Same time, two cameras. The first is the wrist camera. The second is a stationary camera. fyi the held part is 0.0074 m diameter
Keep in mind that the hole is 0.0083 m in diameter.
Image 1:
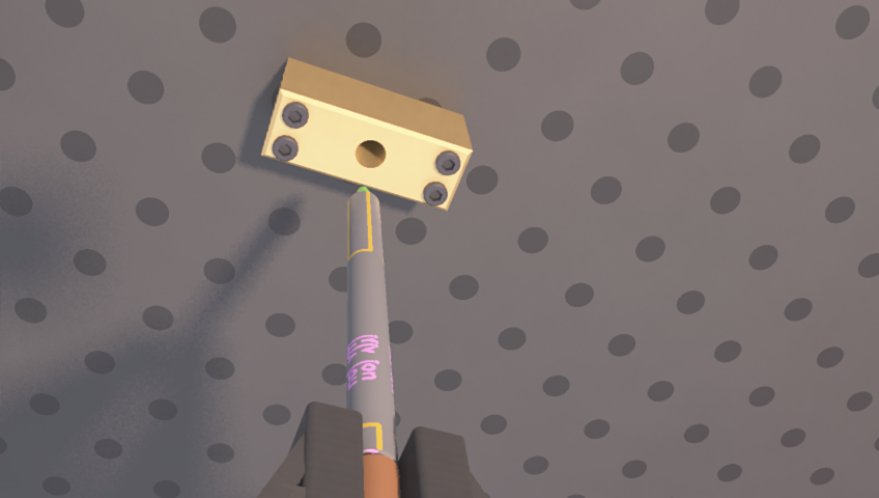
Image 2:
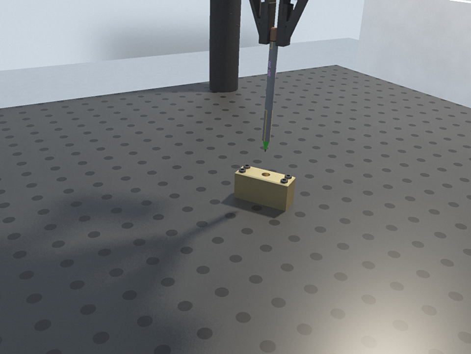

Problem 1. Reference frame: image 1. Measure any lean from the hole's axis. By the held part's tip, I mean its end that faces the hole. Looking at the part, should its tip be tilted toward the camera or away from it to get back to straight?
toward
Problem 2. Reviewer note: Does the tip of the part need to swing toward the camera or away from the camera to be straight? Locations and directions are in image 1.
The tip needs to swing 3° toward the camera.
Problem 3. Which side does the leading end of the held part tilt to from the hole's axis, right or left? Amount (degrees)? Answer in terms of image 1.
left, 1°
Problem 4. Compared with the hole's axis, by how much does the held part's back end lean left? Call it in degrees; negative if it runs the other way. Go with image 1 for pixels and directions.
-1
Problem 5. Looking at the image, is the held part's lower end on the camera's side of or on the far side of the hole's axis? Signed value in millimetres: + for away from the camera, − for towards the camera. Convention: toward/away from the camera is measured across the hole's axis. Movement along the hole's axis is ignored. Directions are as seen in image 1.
-1.5
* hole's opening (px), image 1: (370,154)
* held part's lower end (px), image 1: (362,185)
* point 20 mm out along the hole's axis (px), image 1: (370,187)
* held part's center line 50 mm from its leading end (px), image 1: (366,292)
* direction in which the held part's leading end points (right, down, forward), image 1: [-0.09, -0.47, 0.88]
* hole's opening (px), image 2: (265,174)
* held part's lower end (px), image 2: (265,151)
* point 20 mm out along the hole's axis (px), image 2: (267,154)
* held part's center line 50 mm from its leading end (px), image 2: (269,98)
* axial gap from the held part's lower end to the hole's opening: 22.1 mm
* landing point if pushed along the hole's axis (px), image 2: (263,173)
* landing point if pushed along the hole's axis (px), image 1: (363,148)
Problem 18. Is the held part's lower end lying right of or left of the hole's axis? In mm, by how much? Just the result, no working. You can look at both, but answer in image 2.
left, 1.9 mm
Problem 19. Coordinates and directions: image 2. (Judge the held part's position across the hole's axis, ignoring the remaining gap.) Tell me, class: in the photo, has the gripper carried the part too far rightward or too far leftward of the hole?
It has carried it too far leftward.
